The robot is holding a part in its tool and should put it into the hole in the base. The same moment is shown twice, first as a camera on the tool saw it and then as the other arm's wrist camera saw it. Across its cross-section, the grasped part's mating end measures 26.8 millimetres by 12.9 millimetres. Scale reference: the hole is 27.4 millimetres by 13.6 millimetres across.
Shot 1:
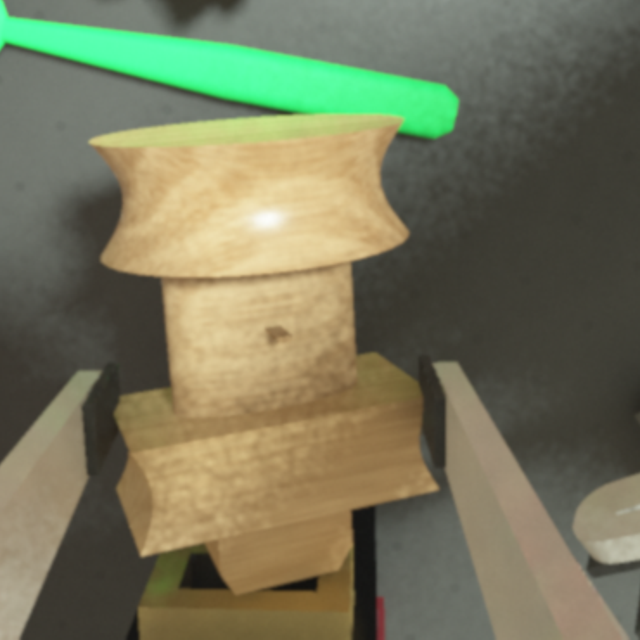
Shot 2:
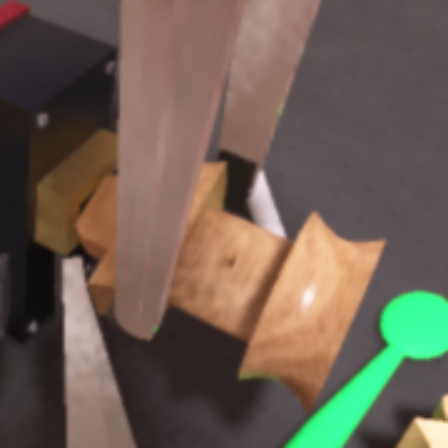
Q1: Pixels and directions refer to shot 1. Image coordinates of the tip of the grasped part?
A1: [279, 569]
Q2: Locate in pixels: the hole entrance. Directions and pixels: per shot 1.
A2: [251, 571]
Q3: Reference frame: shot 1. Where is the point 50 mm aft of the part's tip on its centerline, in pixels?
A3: [263, 330]
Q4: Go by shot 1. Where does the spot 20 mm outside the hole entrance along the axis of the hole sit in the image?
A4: [247, 479]
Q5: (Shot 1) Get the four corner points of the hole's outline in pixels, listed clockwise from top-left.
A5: [190, 552], [321, 554], [317, 592], [177, 589]
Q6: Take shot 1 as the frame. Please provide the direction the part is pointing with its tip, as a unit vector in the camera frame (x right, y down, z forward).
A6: [0.06, 0.98, 0.19]
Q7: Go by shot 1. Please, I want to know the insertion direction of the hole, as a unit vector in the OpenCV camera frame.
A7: [0.03, 0.98, 0.19]
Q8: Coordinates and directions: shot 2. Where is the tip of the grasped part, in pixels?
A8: [92, 207]
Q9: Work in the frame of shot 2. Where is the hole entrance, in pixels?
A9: [99, 198]
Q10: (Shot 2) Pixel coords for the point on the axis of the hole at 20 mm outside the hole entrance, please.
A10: [148, 221]
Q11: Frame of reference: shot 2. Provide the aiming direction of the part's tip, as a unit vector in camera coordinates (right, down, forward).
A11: [-0.83, -0.37, 0.41]
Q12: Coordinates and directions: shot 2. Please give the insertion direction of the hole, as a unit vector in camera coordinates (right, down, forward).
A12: [-0.81, -0.38, 0.44]
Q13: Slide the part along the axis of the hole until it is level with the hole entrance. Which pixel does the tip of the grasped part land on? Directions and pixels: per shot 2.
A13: [90, 206]
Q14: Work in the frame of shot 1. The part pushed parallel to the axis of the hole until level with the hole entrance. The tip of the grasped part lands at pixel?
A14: [279, 571]
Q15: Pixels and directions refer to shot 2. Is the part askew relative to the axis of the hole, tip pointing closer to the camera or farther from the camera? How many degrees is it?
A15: closer, 1°
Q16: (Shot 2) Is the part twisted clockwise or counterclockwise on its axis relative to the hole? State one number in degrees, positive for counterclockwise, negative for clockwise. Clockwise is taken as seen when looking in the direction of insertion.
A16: 23
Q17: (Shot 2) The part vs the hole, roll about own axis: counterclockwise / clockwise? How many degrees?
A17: counterclockwise, 23°
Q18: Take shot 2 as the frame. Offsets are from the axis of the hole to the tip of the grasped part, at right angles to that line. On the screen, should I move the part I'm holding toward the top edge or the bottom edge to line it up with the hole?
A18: top
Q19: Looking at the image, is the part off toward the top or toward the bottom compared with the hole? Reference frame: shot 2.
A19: It's off toward the bottom of the image.
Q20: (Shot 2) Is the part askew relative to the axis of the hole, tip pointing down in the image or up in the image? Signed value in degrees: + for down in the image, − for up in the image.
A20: 1
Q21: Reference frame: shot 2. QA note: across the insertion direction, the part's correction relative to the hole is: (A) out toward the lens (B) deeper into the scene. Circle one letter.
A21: B
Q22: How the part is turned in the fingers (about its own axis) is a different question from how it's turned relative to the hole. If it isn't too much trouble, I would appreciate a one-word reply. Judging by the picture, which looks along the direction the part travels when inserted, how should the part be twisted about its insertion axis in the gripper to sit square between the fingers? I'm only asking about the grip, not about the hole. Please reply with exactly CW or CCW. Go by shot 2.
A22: CW
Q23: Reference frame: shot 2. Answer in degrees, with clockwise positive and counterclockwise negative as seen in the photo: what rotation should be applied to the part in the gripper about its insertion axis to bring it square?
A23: +19°
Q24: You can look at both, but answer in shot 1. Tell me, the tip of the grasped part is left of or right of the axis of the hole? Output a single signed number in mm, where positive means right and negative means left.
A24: 6
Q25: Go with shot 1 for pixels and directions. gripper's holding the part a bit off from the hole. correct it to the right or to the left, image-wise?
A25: to the left
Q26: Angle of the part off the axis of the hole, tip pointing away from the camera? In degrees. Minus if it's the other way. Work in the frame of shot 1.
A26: 0
